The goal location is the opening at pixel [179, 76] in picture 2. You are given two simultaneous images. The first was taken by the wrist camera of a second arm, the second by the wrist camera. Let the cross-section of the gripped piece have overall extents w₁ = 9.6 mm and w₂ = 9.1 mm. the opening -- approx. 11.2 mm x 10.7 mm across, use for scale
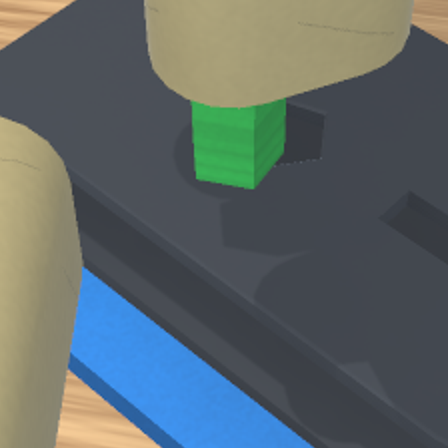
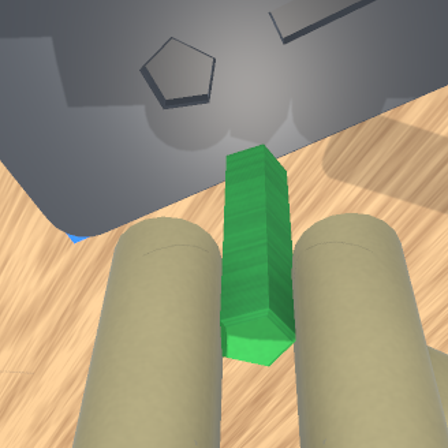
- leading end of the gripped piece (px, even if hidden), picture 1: (234, 159)
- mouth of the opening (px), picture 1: (281, 131)
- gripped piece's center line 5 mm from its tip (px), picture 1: (234, 125)
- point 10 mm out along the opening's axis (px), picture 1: (283, 67)
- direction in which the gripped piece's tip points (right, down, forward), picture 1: [0.01, 0.61, 0.79]
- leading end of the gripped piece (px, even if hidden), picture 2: (253, 169)
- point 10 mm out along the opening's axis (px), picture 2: (175, 106)
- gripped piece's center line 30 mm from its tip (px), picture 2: (255, 297)
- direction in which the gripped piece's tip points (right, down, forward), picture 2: [0.02, -0.66, 0.75]
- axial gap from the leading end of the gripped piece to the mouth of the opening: 11 mm
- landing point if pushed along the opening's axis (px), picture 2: (253, 134)
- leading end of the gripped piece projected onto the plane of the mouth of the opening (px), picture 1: (235, 227)
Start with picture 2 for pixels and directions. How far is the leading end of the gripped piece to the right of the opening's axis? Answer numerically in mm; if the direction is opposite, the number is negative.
12
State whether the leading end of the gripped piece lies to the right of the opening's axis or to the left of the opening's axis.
right
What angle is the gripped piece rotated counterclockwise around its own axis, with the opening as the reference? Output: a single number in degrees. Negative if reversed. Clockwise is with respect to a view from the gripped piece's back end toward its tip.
-25
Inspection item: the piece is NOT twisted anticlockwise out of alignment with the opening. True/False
True
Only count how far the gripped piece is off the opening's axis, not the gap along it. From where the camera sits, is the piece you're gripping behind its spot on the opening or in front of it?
Behind
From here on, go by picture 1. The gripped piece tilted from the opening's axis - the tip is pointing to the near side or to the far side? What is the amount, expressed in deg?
0°
